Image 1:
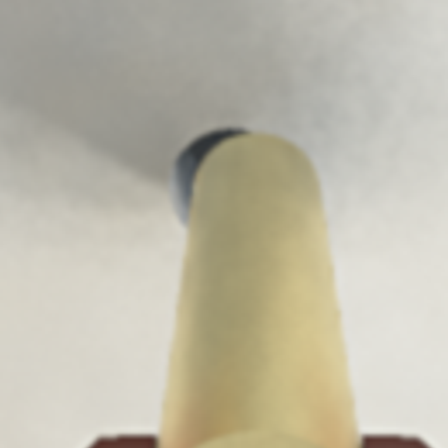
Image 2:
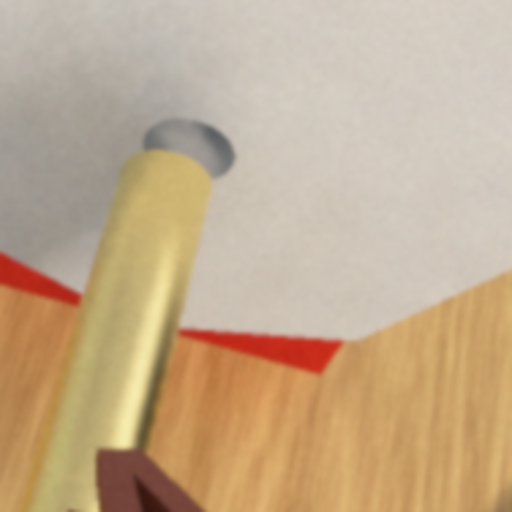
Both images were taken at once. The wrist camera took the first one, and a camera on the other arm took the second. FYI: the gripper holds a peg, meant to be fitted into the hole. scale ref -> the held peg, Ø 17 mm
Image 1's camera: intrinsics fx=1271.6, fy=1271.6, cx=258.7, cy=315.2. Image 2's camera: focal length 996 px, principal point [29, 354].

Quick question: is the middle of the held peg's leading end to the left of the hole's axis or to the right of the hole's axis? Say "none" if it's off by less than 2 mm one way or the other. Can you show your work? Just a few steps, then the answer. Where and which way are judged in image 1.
Leading end at [257, 195], hole at [231, 189]
Gap along the axis ≈ 11.1 mm
Pushed straight in, it lands at [257, 171]
Its miss has a component of 25.4 px right
Scale that way ≈ 7.09 px/mm
Offset = 25.4 / 7.09 = 3.6 mm
Answer: Right
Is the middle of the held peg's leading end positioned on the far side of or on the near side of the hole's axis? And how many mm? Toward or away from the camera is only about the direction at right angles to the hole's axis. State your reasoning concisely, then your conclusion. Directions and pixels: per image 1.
Image 1: leading end at [257, 195], hole at [231, 189]
Image 2: leading end at [165, 181], hole at [188, 151]
Let g be the gap along the axis, d the offset away from image 1's camera, and s the offset to the right in image 1
s ≈ 3.6 mm
In image 1 it looks 0.5 mm out along the axis: 0.29 g + 0.96 d - 0.03 s = 0.5
In image 2 it looks 6.2 mm out along the axis: 0.77 g + 0.05 d - 0.63 s = 6.2
Solving: g = 11.2 mm, d = -2.7 mm
Answer: 2.7 mm to the near side
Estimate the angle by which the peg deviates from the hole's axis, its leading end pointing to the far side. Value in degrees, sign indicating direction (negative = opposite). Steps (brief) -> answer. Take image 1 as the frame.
If it were straight, the peg would be seen about 17° from end-on
It's seen about 18° from end-on
Its rear end leans 18 - 17 = 1° to the far side, so its leading end points to the near side
Answer: -1
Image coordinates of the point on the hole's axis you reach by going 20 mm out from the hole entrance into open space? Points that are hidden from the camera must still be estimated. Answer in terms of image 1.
[227, 235]
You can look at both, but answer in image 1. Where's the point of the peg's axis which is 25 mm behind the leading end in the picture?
[257, 263]
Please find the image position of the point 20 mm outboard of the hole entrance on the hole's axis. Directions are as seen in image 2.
[164, 236]
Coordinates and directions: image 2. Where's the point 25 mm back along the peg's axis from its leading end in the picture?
[134, 297]
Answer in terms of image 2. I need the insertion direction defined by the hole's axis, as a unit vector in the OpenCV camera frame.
[0.29, -0.85, 0.44]
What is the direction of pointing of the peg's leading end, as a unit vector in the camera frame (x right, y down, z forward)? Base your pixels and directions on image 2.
[0.27, -0.86, 0.44]
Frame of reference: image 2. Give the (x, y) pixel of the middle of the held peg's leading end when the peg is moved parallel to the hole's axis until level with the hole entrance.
[179, 135]
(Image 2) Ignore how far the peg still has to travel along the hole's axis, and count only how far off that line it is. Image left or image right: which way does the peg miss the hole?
Image left
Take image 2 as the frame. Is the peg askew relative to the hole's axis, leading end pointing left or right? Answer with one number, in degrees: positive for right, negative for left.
-1
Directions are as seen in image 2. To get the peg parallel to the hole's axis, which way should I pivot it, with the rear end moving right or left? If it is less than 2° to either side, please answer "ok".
ok
